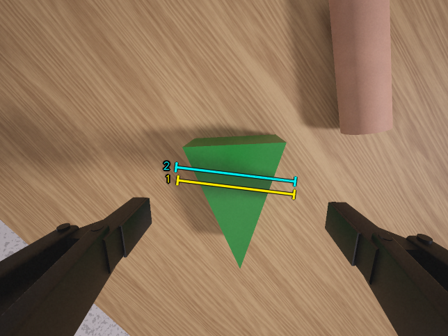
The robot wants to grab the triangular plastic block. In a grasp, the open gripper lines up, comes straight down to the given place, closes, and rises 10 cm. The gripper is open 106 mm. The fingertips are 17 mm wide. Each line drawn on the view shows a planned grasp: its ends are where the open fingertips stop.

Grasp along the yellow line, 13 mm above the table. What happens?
It's held firmly, and lifts cleanly.
